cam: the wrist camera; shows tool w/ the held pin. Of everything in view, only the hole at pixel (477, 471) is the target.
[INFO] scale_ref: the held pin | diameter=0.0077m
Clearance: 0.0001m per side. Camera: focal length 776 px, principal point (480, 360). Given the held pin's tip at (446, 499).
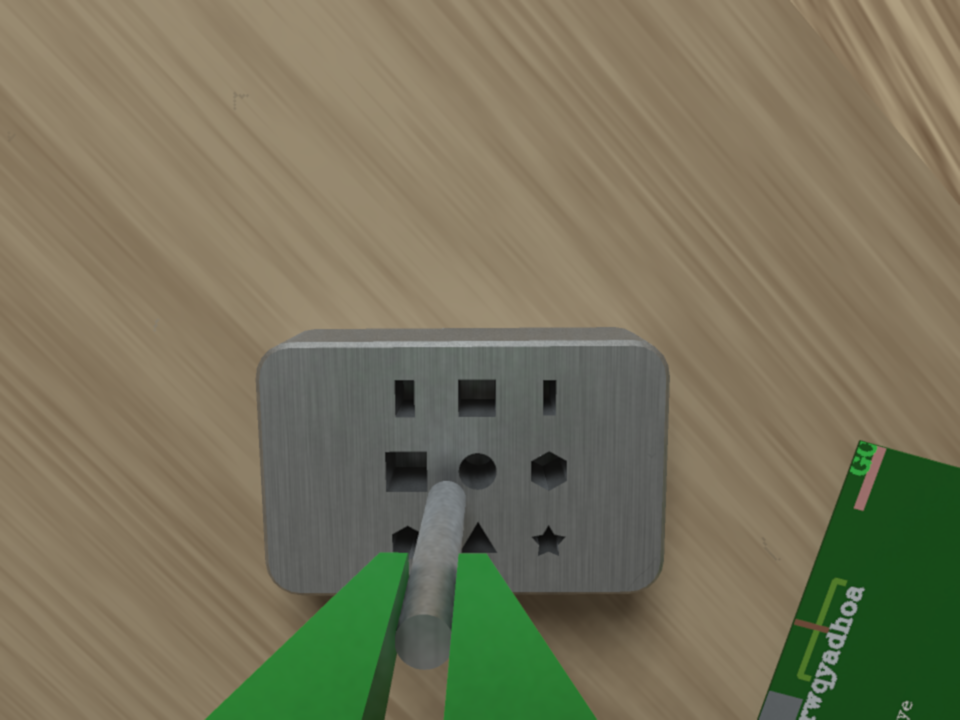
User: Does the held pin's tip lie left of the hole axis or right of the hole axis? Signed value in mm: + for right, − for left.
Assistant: -5.8
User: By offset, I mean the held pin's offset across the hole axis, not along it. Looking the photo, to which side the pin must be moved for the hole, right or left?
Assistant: Right
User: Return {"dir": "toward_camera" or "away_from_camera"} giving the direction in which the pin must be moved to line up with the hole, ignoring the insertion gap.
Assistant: {"dir": "toward_camera"}
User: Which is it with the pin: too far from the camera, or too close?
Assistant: Too far from the camera, 4.3 mm.
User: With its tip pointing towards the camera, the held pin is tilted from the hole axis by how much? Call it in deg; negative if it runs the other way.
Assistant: 0
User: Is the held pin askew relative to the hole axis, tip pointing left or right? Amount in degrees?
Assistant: 0°
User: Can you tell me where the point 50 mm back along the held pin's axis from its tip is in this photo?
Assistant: (427, 620)
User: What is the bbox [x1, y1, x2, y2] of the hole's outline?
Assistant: [458, 453, 496, 489]
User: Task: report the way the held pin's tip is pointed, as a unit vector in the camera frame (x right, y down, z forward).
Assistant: [0.01, -0.15, 0.99]
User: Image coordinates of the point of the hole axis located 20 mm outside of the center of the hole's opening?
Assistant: (476, 504)
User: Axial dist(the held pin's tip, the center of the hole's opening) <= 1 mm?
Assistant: no
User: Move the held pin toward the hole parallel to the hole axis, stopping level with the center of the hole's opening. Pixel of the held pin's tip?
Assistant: (448, 488)
